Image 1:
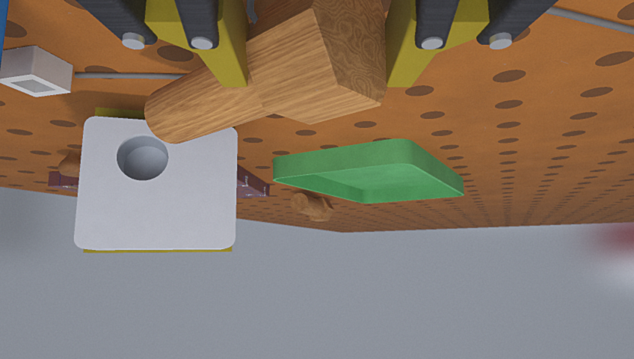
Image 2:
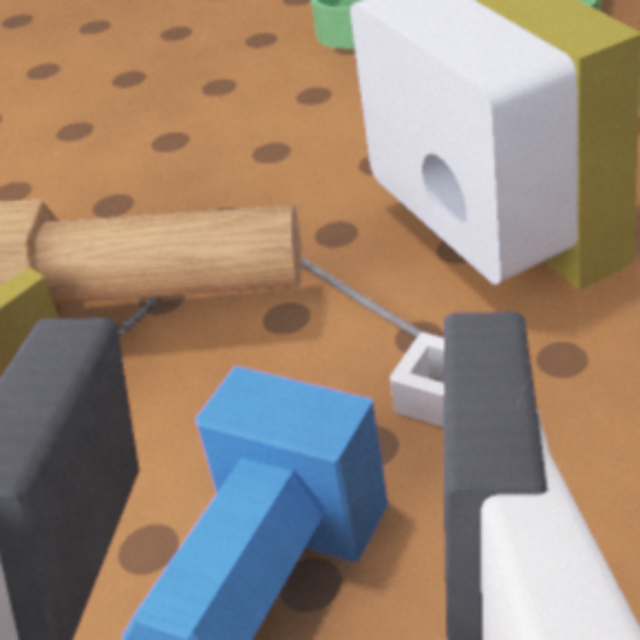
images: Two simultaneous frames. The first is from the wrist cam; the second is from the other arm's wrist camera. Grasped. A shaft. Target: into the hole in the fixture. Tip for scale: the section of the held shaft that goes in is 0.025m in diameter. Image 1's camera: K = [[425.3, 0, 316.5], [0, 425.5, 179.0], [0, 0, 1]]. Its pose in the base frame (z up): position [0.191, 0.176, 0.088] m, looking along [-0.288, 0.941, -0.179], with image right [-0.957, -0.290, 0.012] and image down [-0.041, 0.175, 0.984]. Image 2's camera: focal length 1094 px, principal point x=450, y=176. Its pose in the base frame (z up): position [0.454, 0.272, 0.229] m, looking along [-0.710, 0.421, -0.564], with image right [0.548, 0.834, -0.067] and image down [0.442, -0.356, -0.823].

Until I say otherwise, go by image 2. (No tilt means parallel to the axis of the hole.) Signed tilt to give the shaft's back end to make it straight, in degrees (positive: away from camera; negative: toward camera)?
-23°
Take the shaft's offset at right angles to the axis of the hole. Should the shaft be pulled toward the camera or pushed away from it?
pulled
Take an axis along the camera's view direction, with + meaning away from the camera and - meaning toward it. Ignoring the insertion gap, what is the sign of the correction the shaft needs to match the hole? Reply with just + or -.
-
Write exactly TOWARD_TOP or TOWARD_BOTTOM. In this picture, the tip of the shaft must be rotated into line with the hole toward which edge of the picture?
TOWARD_TOP
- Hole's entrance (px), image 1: x=142, y=156
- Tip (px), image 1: x=172, y=115
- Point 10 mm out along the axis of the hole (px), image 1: x=141, y=152
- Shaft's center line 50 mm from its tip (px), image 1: x=240, y=87
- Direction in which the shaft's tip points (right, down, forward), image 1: [-0.73, 0.11, 0.68]
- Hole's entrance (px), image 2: x=443, y=191
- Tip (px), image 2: x=296, y=245
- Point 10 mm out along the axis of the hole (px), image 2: x=416, y=203
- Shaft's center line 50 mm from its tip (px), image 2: x=132, y=257
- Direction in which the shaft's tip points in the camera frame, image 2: [1.00, -0.07, 0.03]
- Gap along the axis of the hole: 4.47 cm
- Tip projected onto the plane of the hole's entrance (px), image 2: x=419, y=193
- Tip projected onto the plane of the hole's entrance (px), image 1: x=174, y=142
